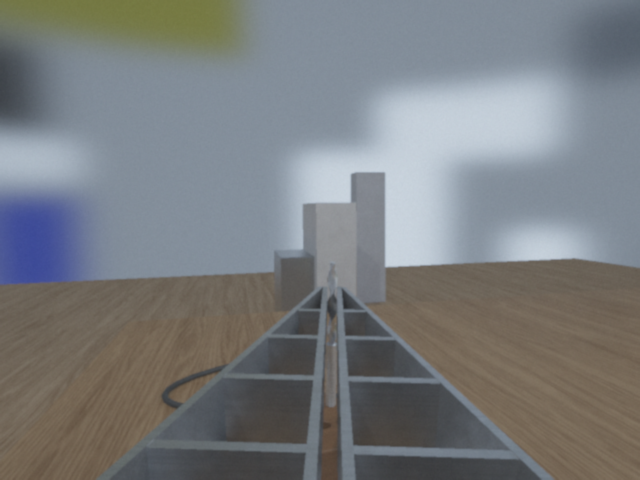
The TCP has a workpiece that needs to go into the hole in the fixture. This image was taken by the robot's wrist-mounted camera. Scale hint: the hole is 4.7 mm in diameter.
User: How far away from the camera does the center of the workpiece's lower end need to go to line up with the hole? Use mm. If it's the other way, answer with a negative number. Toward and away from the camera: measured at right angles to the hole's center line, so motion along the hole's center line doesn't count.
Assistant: 2.7
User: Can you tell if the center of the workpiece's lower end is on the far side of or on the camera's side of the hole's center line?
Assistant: Camera's side
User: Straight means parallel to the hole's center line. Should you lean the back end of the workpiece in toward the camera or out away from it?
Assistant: away
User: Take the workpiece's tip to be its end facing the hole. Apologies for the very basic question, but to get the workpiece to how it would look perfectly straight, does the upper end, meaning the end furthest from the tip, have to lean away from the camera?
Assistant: Yes
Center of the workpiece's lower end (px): (330, 405)
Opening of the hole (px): (324, 424)
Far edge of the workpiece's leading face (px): (330, 402)
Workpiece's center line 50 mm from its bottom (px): (332, 262)
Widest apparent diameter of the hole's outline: 13 px
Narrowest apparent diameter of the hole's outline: 7 px
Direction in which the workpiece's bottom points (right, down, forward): [-0.01, 0.99, 0.15]
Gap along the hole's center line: 8.6 mm
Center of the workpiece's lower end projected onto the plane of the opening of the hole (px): (330, 428)
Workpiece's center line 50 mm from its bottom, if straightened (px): (329, 260)
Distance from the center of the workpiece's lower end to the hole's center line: 3.6 mm
